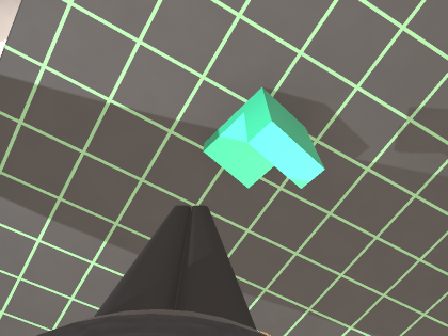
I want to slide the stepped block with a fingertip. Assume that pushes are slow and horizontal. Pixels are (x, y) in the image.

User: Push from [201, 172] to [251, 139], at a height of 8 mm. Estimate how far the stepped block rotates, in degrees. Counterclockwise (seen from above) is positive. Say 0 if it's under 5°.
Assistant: 0
